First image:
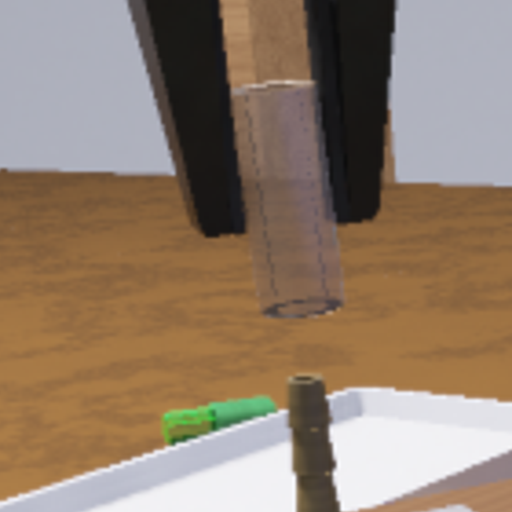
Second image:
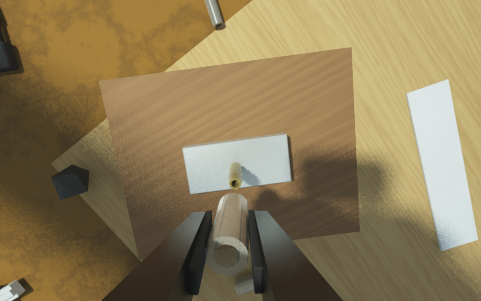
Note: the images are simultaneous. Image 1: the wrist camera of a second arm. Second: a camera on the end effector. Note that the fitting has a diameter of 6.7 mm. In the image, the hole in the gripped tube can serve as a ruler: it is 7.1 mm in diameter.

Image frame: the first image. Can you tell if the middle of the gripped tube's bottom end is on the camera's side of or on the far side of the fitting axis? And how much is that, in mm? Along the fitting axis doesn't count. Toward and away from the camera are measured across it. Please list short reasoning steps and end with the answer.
The first image: leading end at x=302, y=308, fitting at x=304, y=378
The second image: leading end at x=233, y=206, fitting at x=235, y=183
Let g be the gap along the axis, d the offset away from the first image's camera, and s the offset to the right in the first image
s ≈ 0.7 mm
In the first image it looks 9.5 mm out along the axis: 0.98 g + 0.2 d = 9.5
In the second image it looks 8.8 mm out along the axis: 0.31 g - 0.93 d + 0.18 s = 8.8
Solving: g = 10.9 mm, d = -5.7 mm
So: 5.7 mm to the camera's side

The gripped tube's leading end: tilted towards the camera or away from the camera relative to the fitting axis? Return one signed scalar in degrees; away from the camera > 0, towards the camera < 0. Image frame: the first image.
3
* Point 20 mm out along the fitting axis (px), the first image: x=289, y=236
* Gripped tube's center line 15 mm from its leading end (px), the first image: x=286, y=197
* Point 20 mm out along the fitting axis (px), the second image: x=234, y=201
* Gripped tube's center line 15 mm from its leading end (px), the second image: x=230, y=227
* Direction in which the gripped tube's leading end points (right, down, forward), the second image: [0.04, -0.22, 0.98]
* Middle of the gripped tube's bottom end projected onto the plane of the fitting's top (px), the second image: x=234, y=196
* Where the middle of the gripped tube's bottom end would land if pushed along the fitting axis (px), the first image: x=310, y=386

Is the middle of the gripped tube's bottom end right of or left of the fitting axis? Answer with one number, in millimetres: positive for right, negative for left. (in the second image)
-0.3

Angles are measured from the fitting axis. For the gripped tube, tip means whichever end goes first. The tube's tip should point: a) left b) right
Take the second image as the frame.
a

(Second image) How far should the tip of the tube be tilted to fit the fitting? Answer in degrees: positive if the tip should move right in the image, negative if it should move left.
-3°
